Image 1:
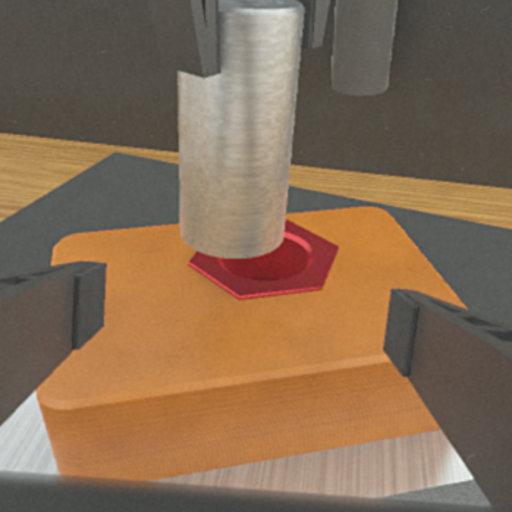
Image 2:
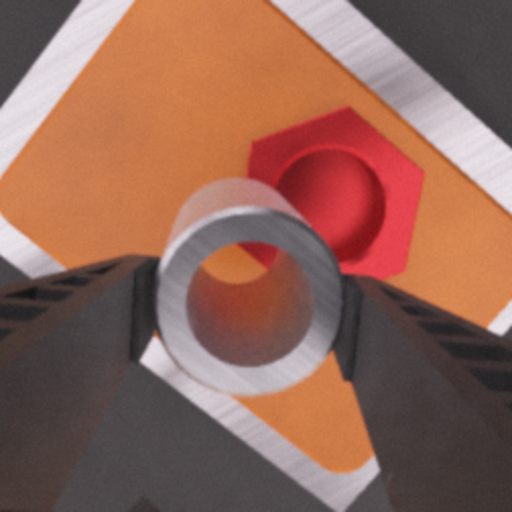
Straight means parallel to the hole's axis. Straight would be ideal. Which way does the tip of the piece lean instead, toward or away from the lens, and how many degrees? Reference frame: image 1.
Toward the lens, 2°
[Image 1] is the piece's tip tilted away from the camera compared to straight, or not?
no
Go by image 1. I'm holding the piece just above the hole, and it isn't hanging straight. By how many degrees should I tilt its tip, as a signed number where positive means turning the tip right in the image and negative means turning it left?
3°
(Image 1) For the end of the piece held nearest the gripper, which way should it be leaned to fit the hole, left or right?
left
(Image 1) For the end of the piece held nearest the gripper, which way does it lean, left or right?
right
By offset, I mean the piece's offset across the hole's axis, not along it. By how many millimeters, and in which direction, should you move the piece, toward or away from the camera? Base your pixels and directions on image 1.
24.8 mm away from the camera
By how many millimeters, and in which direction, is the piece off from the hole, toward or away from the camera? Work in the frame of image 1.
24.8 mm toward the camera
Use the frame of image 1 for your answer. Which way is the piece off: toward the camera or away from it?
Toward the camera, 24.8 mm.
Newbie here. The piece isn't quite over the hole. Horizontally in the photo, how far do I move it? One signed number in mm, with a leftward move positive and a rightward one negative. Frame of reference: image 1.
-11.6 mm
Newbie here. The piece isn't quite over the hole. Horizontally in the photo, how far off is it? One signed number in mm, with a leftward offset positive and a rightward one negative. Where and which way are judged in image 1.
+11.6 mm
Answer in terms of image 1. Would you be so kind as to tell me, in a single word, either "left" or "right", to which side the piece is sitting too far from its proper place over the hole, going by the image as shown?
left
